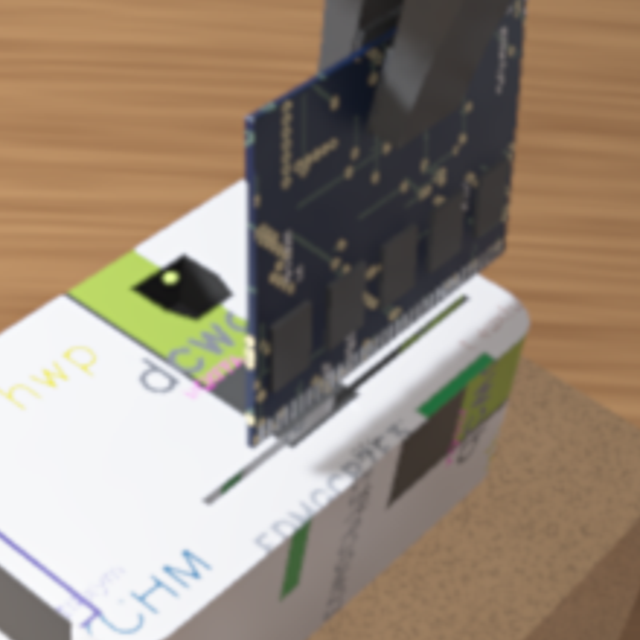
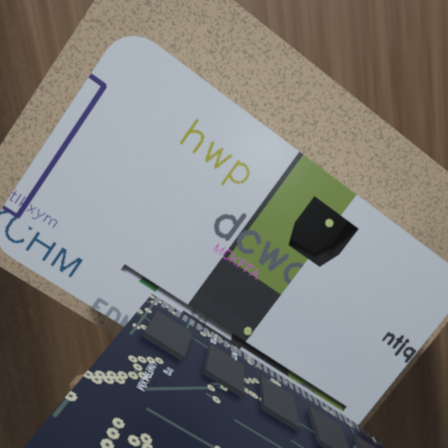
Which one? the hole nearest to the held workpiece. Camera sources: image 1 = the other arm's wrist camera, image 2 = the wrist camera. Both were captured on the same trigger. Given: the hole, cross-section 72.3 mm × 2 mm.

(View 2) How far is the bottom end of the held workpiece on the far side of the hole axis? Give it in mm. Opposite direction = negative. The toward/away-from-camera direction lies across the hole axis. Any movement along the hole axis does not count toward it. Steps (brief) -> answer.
View 2: leading end at (269, 371), hole at (239, 341)
View 1: leading end at (386, 342), hole at (346, 391)
Let g be the gap along the axis, d the offset away from view 2's camera, and s the offset to the right in view 2
s ≈ 8.3 mm
In view 2 it looks 6.4 mm out along the axis: 0.47 g + 0.88 d - 0.07 s = 6.4
In view 1 it looks 9.4 mm out along the axis: 0.73 g + 0.02 d + 0.68 s = 9.4
Solving: g = 5.0 mm, d = 5.3 mm
Answer: 5.3
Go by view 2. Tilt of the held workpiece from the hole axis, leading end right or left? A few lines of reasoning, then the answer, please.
Leading end at (269, 371)
20 mm back along its center line: (276, 418)
If it were straight, that would be at (269, 427)
The difference has a component of 6.5 px right
At about 4.83 px/mm, that's 6.5 / 4.83 = 1.3 mm
Its tail end leans asin(1.3 / 20) = 4° that way, so its leading end points left
Answer: Left
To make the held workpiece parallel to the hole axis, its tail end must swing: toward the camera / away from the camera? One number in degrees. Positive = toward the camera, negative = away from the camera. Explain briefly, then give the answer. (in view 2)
If it were straight, the held workpiece would be seen about 32° from end-on
It's seen about 27° from end-on
Its tail end leans 32 - 27 = 5° toward the camera, so its leading end points away from the camera
Answer: -5
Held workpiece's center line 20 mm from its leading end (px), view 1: (391, 244)
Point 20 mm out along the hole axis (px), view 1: (363, 301)
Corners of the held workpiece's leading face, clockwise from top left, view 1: (251, 442), (493, 253), (500, 256), (259, 446)
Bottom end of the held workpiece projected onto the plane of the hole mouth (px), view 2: (269, 360)
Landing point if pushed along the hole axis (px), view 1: (381, 364)
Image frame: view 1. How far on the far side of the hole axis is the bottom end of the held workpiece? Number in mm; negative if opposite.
8.5
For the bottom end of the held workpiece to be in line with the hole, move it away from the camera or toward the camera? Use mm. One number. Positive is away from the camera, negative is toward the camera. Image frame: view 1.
-8.5
